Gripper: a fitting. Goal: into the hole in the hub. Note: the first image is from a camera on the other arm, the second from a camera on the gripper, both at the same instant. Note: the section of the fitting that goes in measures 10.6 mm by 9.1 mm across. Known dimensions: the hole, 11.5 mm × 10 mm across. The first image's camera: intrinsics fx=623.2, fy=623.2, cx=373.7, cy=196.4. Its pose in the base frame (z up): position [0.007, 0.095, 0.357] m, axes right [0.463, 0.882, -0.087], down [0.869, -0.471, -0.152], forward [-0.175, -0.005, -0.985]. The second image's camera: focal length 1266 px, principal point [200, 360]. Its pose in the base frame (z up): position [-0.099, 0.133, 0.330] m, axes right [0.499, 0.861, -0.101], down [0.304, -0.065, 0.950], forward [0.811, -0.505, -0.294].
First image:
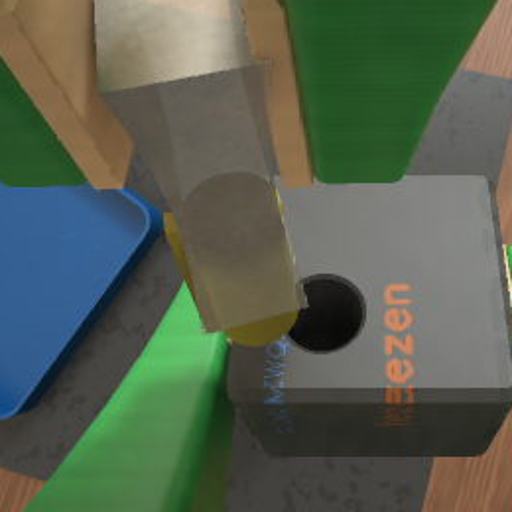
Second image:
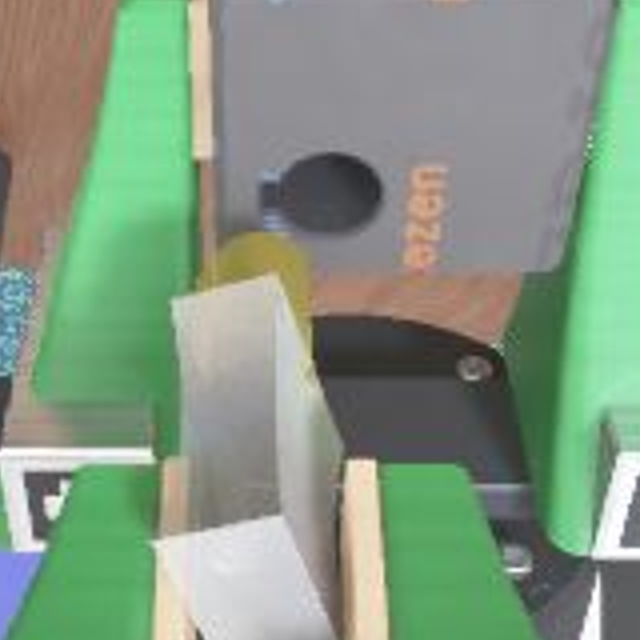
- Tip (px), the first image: [259, 311]
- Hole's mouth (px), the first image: [322, 312]
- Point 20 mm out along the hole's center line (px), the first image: [309, 226]
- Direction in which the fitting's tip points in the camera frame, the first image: [0.00, 0.65, 0.76]
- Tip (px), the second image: [260, 268]
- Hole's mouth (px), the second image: [329, 198]
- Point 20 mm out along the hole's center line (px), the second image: [338, 343]
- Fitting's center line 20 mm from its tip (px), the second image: [261, 411]
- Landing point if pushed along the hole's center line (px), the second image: [260, 223]
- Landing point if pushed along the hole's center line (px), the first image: [267, 335]
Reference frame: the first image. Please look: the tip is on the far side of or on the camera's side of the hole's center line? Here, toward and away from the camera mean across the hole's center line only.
Camera's side
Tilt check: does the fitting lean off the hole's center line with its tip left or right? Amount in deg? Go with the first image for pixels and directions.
2° left
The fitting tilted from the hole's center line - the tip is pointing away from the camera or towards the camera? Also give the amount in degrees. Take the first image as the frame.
5° towards
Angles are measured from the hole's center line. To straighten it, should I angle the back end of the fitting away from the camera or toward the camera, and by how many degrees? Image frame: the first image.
Toward the camera, 5 degrees
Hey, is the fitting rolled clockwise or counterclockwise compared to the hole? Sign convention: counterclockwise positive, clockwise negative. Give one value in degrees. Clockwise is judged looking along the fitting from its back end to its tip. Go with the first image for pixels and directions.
18
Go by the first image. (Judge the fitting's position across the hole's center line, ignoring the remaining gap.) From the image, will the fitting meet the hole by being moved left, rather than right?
No
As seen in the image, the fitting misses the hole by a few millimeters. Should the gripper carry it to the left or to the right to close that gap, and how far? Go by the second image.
To the right, 6.9 mm
